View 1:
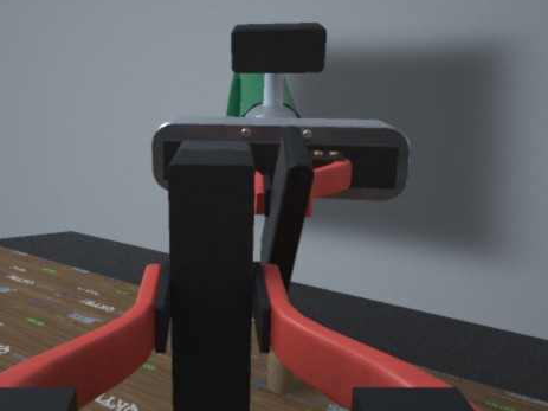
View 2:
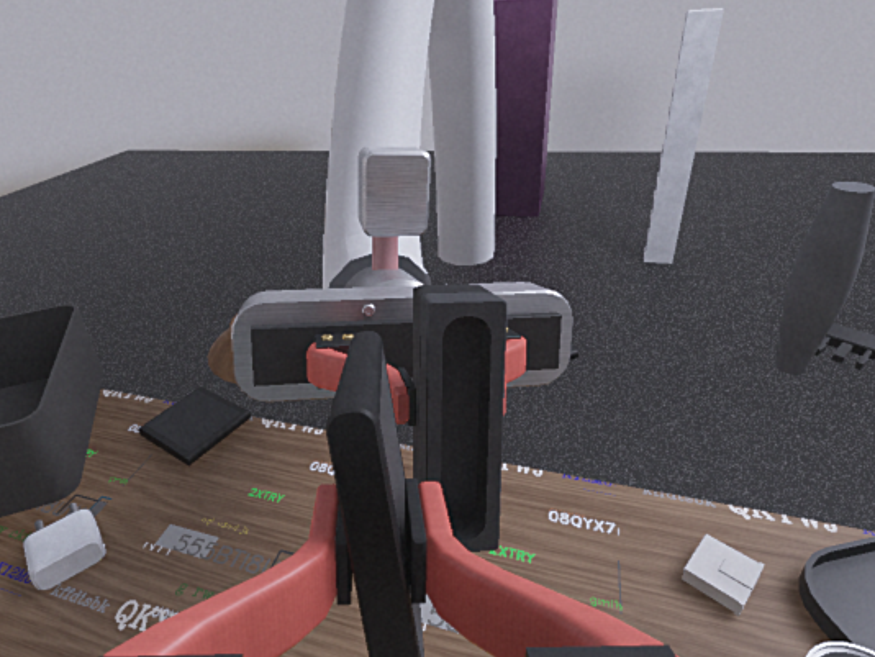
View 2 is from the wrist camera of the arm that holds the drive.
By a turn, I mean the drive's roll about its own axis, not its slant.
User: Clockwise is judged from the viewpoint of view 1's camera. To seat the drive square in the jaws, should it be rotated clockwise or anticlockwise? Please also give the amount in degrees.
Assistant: Anticlockwise, 9°

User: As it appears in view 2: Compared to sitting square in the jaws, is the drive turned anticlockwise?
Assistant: Yes

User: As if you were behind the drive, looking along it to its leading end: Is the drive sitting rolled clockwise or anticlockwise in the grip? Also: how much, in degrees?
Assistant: Anticlockwise, 9°

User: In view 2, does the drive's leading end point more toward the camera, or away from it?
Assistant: Away
